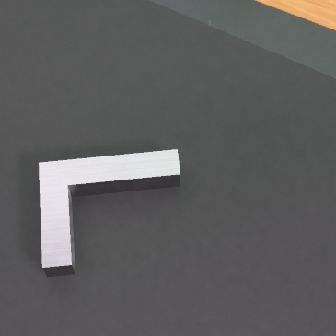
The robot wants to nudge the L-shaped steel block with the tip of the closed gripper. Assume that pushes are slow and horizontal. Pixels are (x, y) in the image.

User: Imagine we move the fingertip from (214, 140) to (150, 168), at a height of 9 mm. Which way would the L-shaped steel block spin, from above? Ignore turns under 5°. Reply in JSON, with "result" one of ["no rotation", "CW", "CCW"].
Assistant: {"result": "no rotation"}
